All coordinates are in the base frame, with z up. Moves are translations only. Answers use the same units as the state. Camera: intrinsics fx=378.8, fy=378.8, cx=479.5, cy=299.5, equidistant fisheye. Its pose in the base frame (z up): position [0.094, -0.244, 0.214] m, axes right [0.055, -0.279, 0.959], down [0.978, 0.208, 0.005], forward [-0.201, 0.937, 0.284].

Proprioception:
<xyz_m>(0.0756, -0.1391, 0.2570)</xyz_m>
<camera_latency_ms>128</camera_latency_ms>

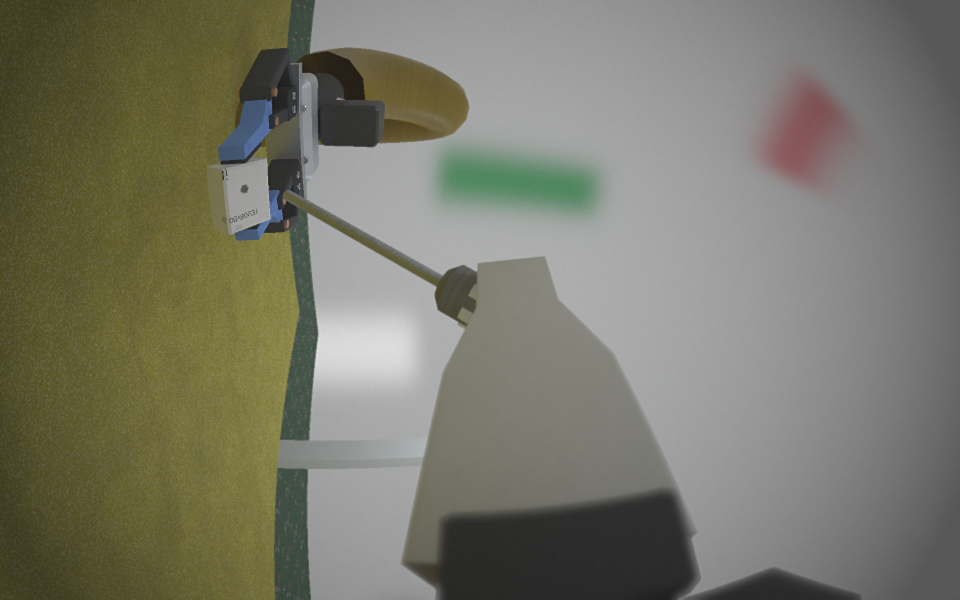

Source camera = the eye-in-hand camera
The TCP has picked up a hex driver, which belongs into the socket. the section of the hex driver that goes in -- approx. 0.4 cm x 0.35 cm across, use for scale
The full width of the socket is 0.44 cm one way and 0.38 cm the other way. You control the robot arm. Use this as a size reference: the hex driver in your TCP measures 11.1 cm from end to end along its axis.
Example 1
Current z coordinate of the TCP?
0.2570
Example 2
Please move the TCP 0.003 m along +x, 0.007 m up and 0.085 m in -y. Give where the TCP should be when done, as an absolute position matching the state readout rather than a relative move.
(0.0786, -0.2241, 0.2640)
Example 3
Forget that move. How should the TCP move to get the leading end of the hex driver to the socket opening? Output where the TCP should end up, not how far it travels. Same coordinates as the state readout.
(0.0651, -0.1246, 0.2337)
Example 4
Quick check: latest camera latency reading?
128 ms
